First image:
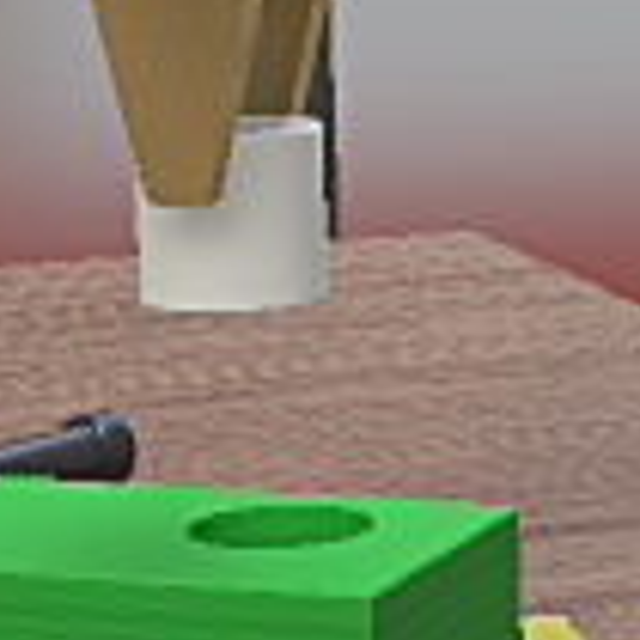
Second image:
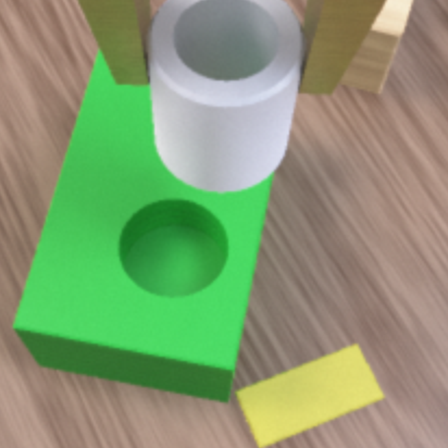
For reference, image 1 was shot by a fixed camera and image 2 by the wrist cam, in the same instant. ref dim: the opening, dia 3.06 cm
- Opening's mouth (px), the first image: (280, 526)
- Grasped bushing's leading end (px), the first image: (234, 295)
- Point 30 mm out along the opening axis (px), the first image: (273, 340)
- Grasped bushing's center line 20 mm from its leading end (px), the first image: (229, 173)
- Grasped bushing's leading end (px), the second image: (221, 134)
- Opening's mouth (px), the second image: (173, 246)
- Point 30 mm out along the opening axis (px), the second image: (169, 182)
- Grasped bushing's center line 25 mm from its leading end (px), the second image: (225, 49)
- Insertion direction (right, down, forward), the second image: [-0.01, 0.30, 0.95]
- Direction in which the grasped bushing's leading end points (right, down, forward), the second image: [-0.01, 0.30, 0.95]
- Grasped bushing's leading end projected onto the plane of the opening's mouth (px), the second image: (216, 217)
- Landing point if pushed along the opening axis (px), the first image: (243, 508)

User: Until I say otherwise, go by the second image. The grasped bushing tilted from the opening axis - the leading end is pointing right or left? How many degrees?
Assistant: 0 degrees

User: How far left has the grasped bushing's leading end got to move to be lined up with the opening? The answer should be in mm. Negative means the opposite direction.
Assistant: 12.1

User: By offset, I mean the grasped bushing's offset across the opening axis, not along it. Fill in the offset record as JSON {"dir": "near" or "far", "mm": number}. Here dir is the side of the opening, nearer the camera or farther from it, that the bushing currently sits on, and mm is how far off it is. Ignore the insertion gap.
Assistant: {"dir": "far", "mm": 9.1}

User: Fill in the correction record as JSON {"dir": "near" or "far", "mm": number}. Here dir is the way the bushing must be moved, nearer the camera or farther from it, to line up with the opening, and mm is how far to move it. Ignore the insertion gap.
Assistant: {"dir": "near", "mm": 9.1}
